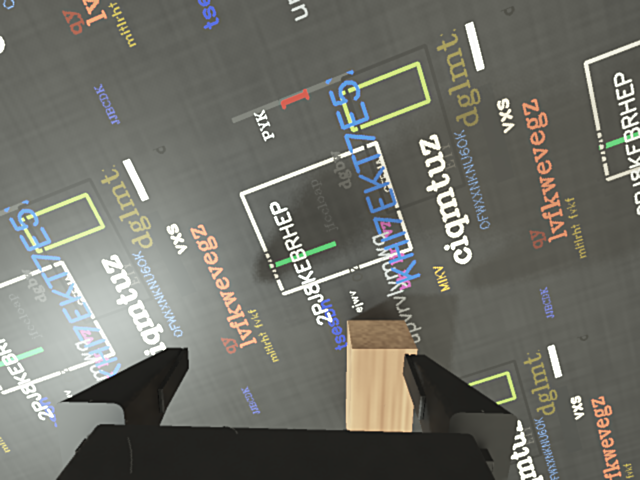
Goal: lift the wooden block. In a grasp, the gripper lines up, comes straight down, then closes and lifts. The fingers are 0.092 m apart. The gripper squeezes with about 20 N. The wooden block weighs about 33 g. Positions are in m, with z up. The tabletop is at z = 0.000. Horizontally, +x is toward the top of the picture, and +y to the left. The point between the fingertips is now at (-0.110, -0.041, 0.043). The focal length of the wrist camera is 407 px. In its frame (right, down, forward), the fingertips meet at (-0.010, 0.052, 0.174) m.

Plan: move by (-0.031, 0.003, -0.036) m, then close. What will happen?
A finger hits the wooden block on the way in.

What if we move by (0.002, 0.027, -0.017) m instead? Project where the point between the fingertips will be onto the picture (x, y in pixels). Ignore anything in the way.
(240, 338)

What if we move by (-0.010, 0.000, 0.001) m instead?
(296, 383)
